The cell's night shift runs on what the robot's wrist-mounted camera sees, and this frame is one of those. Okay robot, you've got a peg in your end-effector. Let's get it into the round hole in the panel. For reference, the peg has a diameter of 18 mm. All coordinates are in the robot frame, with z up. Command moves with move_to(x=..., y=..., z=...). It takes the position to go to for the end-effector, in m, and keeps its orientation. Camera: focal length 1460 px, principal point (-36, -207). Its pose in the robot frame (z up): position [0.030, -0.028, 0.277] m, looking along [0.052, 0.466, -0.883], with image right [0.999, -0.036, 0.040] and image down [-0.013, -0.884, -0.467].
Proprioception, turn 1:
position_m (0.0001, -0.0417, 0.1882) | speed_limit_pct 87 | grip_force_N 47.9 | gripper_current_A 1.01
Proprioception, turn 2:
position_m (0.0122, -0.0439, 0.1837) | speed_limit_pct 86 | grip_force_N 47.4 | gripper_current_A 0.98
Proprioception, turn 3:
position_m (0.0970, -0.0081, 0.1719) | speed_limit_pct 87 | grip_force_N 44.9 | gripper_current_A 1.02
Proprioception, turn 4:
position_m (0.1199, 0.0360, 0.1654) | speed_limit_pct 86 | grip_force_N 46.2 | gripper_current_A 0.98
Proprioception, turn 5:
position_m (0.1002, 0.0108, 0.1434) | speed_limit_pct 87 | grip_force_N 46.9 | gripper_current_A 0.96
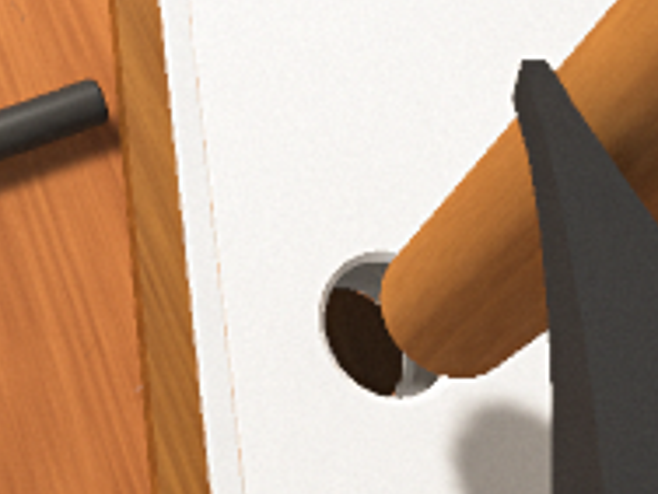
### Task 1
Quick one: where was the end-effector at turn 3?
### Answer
(0.0970, -0.0081, 0.1719)
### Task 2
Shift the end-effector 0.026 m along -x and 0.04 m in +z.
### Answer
move_to(x=0.0742, y=0.0108, z=0.1834)
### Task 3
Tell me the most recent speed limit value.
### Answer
87%
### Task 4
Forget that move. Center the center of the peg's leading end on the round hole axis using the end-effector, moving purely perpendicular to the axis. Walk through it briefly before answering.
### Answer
Now at (0.1002, 0.0108, 0.1434)
Move by (-0.0002, 0.0009, 0.0000)
x: 0.1002 - 0.0002 = 0.1000
y: 0.0108 + 0.0009 = 0.0117
z: 0.1434 + 0.0000 = 0.1434
Answer: move_to(x=0.1000, y=0.0117, z=0.1434)
